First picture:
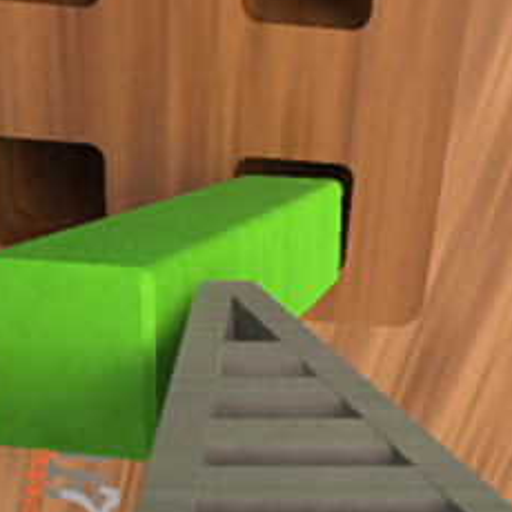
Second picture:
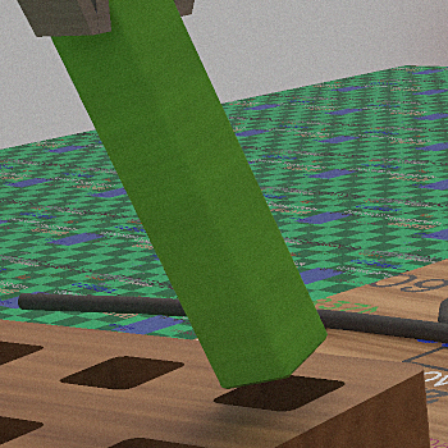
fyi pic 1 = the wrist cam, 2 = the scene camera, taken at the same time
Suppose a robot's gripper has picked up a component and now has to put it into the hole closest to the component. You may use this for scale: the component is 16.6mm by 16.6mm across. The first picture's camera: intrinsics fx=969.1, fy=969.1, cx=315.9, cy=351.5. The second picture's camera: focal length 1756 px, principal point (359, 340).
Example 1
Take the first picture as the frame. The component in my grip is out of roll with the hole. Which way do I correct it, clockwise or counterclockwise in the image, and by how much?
Clockwise, by 5°.

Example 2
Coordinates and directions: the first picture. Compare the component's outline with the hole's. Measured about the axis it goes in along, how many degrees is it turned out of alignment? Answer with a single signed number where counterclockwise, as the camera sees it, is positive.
+5 degrees

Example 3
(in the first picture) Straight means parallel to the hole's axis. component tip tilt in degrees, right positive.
13

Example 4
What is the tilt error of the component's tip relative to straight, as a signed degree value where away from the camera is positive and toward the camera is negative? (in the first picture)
+13°
